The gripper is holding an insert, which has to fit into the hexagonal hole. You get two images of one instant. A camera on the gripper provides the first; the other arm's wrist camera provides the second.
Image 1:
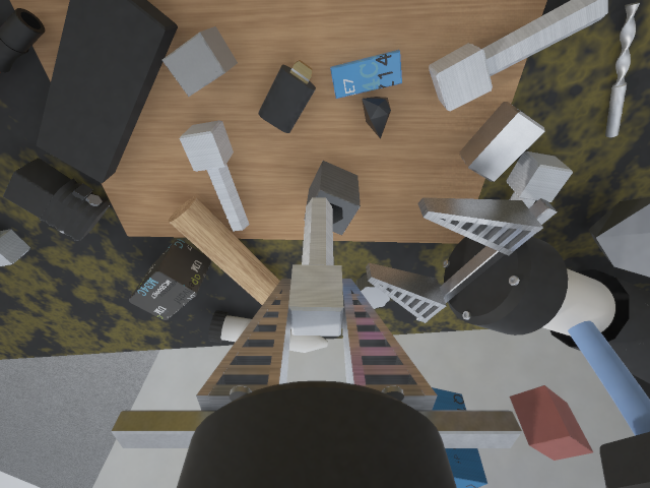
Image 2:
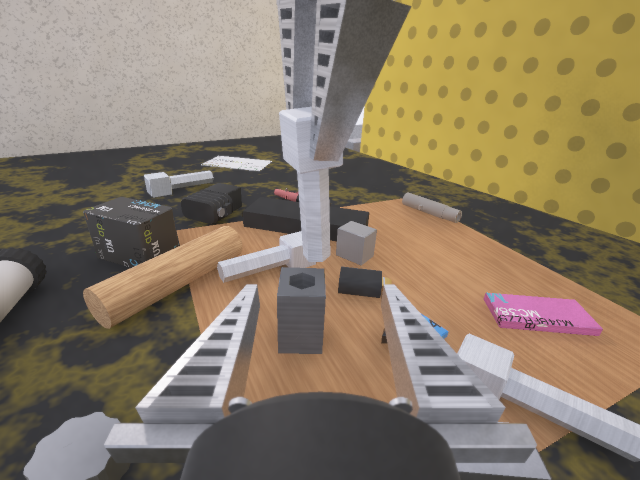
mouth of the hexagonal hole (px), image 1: (331, 214)
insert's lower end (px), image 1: (319, 206)
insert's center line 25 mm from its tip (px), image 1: (318, 240)
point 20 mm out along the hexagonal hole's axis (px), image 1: (330, 235)
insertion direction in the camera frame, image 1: [0.06, -0.63, 0.77]
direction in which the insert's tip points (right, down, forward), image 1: [0.02, -0.71, 0.70]
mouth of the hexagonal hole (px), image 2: (302, 280)
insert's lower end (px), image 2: (316, 255)
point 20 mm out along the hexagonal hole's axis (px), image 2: (303, 245)
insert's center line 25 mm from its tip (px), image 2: (314, 211)
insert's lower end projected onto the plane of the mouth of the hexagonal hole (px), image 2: (316, 270)
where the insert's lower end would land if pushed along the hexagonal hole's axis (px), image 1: (319, 197)
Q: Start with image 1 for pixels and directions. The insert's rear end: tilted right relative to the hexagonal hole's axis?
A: yes
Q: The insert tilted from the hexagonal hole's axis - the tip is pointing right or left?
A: left
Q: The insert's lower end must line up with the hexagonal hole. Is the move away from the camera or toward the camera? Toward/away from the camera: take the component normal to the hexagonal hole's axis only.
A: away
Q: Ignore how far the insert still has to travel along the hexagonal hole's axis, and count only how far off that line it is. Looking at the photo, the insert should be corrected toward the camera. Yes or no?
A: No
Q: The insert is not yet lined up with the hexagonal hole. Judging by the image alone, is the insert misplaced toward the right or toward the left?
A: Toward the left
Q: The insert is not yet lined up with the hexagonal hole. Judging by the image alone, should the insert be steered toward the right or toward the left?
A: Toward the right
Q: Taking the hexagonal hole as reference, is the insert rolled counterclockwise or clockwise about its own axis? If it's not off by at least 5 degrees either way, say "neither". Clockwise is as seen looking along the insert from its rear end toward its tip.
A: counterclockwise
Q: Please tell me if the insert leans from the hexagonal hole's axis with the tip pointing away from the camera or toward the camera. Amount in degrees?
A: toward, 6 degrees
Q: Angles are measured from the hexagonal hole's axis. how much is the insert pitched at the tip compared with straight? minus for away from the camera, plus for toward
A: +6°
